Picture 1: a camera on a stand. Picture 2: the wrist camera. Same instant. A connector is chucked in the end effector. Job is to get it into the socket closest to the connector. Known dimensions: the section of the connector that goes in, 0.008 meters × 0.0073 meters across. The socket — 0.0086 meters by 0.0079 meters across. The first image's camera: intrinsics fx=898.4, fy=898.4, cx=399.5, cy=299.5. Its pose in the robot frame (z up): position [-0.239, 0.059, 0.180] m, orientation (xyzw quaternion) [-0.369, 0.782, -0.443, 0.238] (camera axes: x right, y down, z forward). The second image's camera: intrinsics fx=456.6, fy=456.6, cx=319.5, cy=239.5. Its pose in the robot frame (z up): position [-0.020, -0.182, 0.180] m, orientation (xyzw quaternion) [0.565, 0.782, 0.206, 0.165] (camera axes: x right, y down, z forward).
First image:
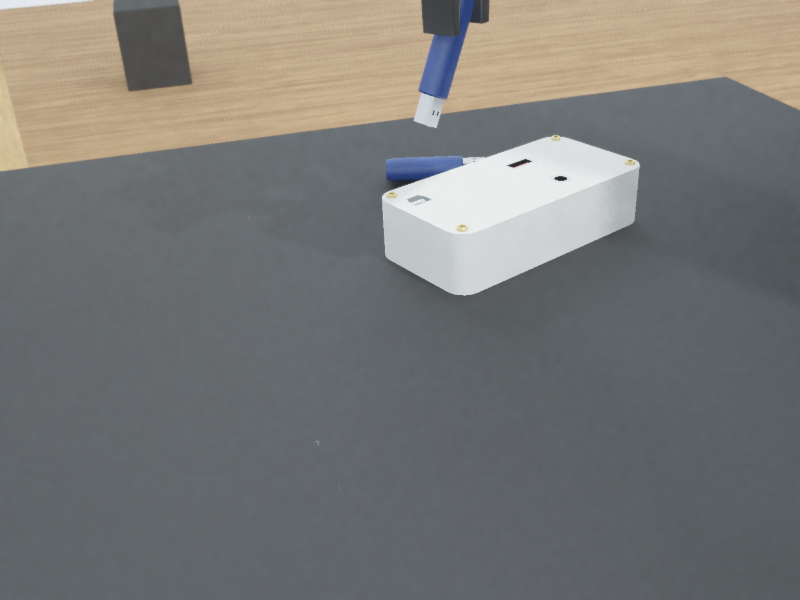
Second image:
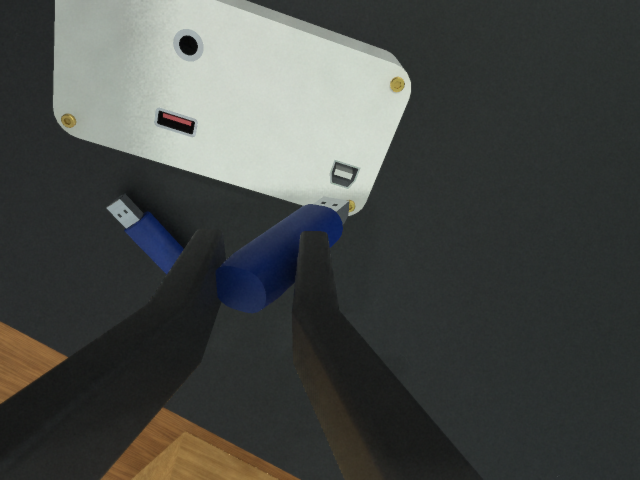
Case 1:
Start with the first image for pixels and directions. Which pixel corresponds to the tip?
(424, 124)

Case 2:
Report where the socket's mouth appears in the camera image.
(418, 199)

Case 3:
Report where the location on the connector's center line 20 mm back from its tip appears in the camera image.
(438, 75)

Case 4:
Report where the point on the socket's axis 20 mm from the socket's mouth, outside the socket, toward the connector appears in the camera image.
(416, 155)

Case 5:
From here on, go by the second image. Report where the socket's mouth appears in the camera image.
(343, 175)

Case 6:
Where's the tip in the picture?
(336, 210)

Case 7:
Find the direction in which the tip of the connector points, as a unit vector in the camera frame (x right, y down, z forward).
[0.40, -0.36, 0.85]

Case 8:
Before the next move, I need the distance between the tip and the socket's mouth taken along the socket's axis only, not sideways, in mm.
33

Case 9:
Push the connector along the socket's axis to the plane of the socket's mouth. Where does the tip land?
(335, 168)

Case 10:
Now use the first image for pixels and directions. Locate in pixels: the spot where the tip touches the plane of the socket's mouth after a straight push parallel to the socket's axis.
(426, 198)

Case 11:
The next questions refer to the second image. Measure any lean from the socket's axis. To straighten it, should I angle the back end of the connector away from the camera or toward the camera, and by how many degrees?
Away from the camera, 9 degrees

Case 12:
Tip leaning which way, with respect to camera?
Away from the camera.

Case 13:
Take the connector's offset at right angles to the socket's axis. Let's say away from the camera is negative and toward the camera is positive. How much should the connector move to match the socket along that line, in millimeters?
-3 mm

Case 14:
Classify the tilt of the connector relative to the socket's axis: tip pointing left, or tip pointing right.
right

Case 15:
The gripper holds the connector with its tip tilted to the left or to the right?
The tip is tilted to the right.

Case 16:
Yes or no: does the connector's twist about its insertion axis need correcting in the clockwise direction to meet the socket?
Yes

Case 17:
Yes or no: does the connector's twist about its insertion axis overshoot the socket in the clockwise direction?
No

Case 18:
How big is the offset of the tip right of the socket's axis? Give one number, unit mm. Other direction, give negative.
-3

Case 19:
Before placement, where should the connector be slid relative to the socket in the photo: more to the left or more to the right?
It should be slid more to the right.
